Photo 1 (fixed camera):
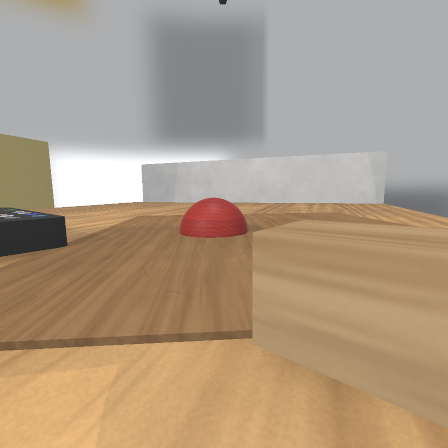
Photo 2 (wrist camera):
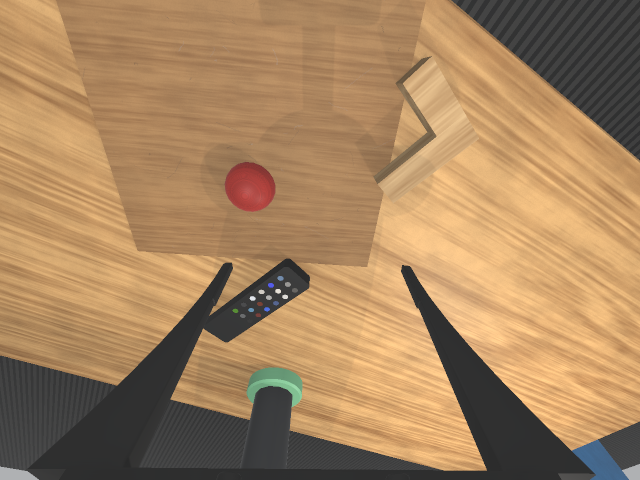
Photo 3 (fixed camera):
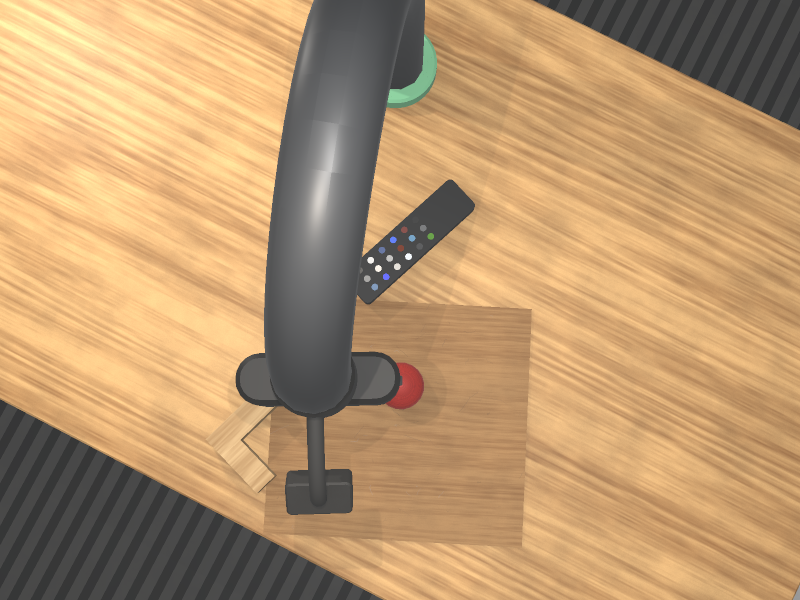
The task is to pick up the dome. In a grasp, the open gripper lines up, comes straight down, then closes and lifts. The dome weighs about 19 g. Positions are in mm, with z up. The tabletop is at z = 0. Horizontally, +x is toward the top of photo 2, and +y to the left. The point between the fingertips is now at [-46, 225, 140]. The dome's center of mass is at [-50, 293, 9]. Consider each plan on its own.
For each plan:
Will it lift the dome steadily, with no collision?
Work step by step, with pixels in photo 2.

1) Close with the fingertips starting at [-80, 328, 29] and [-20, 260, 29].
Open fingertips: [212, 226] and [277, 164]
Their height above the table: 29 mm
Way in: clear.
Between the pads: nothing. They close 5 mm short of it.
Answer: No.

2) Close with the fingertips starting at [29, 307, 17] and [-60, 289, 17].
Open fingertips: [215, 97] and [253, 202]
Their height above the table: 17 mm
Way in: a finger hits the dome at [250, 205].
Answer: No.
